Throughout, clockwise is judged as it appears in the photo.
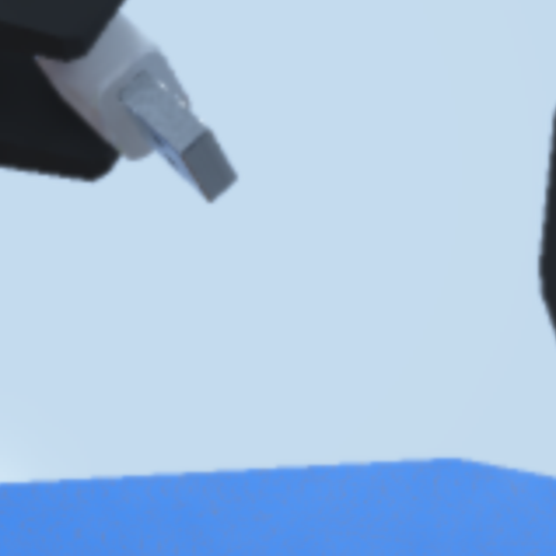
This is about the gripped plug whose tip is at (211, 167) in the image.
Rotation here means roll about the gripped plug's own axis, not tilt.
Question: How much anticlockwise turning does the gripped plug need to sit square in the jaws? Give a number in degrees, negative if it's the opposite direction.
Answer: -15
